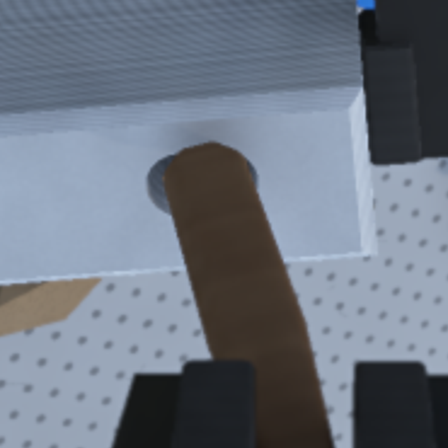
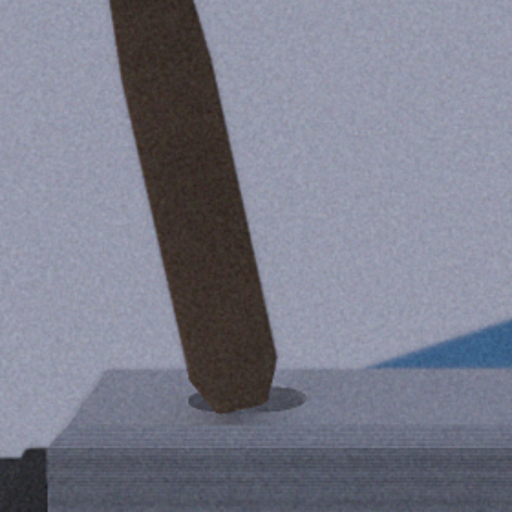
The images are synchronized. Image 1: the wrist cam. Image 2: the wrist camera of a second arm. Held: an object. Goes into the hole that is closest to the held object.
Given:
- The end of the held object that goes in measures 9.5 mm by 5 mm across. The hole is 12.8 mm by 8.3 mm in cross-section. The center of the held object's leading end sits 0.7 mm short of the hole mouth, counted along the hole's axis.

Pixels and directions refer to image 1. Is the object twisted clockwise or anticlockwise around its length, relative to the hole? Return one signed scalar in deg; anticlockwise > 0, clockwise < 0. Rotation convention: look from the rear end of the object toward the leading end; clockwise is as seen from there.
4

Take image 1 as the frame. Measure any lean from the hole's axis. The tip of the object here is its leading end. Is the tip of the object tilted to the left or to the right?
The tip is tilted to the left.

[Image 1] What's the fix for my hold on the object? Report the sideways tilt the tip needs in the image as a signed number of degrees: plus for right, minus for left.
11°

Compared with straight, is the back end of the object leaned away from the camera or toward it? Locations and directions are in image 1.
Toward the camera

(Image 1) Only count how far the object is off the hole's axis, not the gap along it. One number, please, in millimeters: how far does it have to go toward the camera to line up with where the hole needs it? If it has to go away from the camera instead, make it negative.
-4 mm

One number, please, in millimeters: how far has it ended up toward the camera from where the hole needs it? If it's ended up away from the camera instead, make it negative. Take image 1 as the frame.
+4 mm

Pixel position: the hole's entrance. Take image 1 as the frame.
x=202, y=183

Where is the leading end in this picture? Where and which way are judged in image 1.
x=199, y=156

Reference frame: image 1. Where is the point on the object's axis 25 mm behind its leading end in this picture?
x=236, y=272

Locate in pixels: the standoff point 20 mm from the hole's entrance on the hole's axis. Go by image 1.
x=193, y=289

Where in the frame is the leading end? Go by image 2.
x=241, y=404

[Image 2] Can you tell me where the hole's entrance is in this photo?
x=247, y=399

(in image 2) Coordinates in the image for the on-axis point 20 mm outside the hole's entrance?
x=246, y=215

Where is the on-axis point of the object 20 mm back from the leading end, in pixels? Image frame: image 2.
x=200, y=221

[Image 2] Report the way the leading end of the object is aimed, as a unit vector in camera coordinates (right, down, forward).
[0.20, 0.97, 0.10]

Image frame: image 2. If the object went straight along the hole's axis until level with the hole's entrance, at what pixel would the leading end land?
x=241, y=411

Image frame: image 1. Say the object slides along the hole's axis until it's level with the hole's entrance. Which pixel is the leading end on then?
x=200, y=153
